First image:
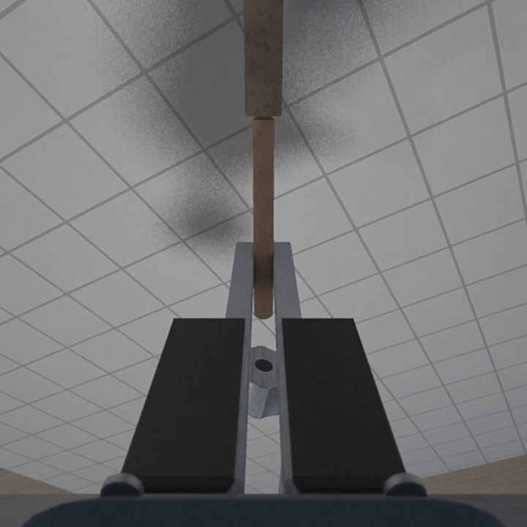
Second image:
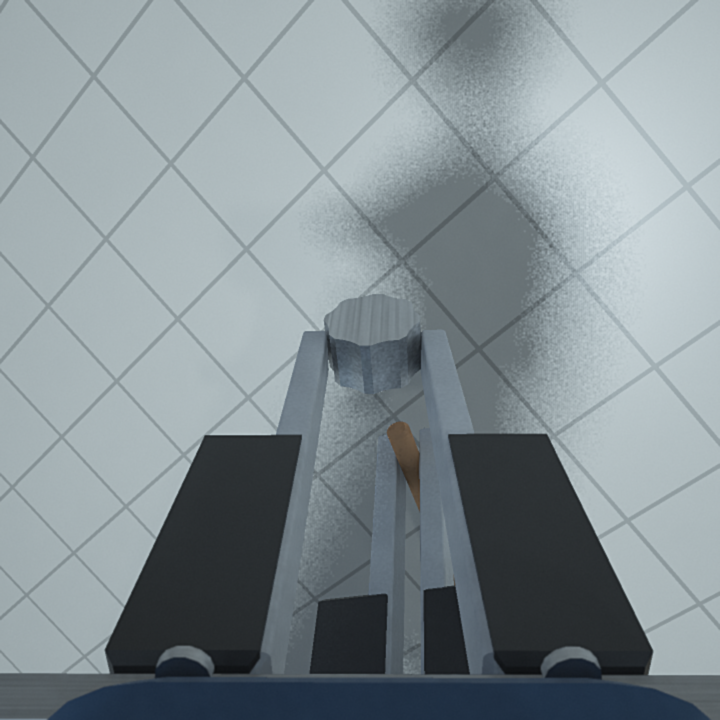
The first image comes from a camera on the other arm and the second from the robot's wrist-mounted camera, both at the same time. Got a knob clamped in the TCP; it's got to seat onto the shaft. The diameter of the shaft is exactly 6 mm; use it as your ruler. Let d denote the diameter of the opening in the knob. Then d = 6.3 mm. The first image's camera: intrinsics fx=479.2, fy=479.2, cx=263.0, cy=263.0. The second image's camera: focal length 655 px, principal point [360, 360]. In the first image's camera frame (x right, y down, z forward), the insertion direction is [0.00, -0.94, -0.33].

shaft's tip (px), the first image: [263, 316]
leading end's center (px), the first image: [263, 365]
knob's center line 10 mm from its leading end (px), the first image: [257, 388]
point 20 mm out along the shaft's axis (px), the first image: [263, 372]
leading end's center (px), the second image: [375, 366]
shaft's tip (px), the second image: [397, 428]
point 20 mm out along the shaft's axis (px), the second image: [374, 372]
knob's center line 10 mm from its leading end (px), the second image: [372, 330]
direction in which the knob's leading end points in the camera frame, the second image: [0.08, 0.81, 0.58]
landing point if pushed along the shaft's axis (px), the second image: [396, 419]
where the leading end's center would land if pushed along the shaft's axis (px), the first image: [263, 312]

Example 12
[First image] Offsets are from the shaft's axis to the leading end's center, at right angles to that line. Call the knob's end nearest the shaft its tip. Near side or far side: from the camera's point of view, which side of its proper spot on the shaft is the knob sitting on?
Far side

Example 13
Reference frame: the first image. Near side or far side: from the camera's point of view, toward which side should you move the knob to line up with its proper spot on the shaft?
Near side

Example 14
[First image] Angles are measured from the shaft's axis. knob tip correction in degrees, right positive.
-12

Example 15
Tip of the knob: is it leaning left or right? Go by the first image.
Right.

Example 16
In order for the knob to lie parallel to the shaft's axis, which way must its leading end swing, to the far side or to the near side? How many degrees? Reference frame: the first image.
far side, 8°

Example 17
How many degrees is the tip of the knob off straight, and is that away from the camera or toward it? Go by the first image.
8°, toward the camera
